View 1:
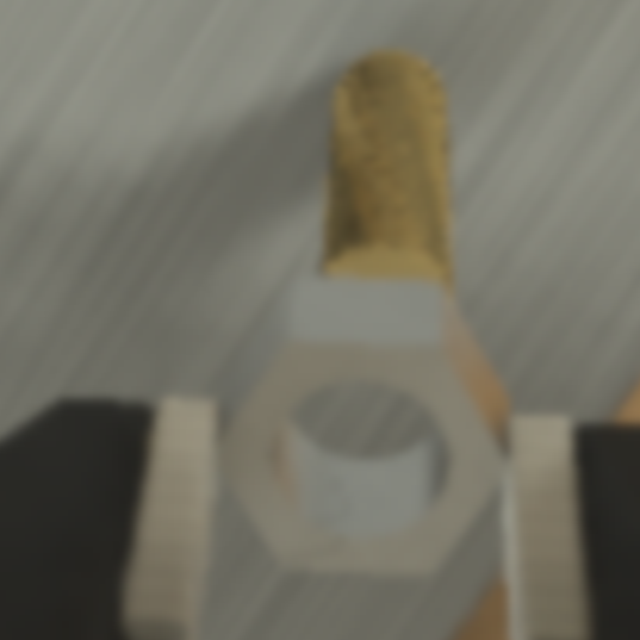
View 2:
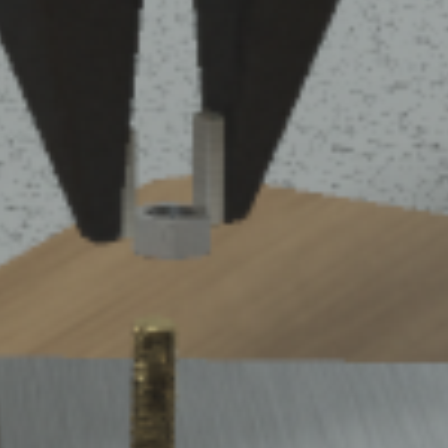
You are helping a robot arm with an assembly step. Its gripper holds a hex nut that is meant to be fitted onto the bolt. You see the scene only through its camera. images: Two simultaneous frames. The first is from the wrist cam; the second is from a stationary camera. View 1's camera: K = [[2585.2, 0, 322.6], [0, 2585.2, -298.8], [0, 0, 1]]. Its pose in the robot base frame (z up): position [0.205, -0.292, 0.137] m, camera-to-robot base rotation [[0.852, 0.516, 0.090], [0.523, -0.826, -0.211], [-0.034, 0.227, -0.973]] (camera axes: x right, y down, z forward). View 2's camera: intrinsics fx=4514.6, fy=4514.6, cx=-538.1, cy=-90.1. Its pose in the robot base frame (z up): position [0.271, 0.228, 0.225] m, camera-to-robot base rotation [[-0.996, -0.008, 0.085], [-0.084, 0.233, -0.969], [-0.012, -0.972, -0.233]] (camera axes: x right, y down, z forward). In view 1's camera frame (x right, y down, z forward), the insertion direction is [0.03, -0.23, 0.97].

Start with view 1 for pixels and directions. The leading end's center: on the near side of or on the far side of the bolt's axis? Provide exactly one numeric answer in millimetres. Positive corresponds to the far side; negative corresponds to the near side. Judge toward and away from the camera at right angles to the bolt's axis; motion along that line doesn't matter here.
-1.9
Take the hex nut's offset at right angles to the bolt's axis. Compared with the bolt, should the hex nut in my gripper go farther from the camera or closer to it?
It should go farther from the camera.
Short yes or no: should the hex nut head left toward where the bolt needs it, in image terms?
No
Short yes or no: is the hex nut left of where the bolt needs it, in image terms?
Yes
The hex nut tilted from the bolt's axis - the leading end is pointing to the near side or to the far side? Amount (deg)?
3 degrees to the near side
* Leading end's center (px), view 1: [364, 386]
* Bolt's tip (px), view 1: [385, 309]
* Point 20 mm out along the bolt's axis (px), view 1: [379, 568]
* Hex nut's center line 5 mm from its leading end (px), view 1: [360, 457]
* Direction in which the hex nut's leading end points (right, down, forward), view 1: [0.05, -0.27, 0.96]
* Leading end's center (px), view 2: [170, 250]
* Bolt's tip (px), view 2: [155, 323]
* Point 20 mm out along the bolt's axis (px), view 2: [159, 175]
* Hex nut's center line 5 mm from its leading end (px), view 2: [170, 212]
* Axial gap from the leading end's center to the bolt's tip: 10.3 mm
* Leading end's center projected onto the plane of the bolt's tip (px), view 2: [168, 326]
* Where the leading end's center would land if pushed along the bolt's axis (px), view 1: [369, 268]
